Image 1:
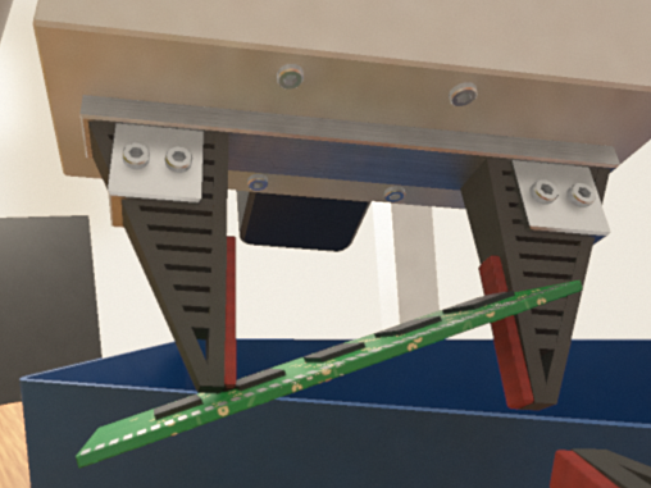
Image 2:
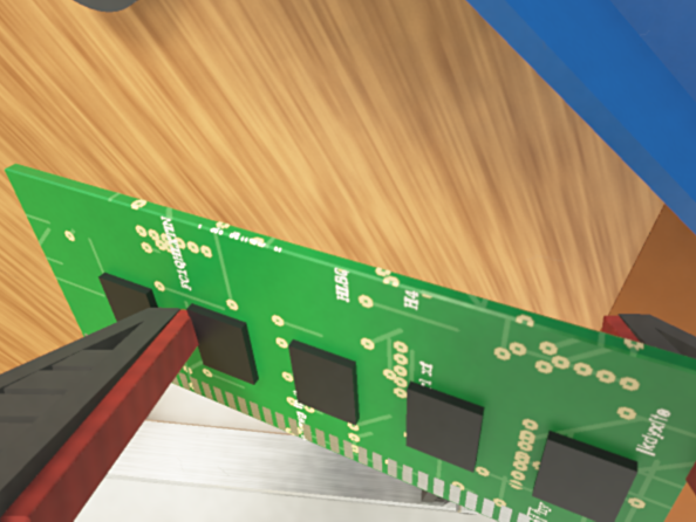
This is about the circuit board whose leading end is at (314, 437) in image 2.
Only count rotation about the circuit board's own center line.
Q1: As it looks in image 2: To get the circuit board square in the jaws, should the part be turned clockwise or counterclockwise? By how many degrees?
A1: 22 degrees counterclockwise
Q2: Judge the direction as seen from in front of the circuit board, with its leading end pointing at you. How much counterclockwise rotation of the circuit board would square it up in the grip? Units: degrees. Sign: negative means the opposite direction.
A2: -22
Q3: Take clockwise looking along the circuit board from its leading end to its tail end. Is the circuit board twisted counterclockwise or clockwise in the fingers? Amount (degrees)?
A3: 22 degrees counterclockwise
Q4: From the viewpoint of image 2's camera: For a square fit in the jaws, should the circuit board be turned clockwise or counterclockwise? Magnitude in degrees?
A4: 22 degrees counterclockwise
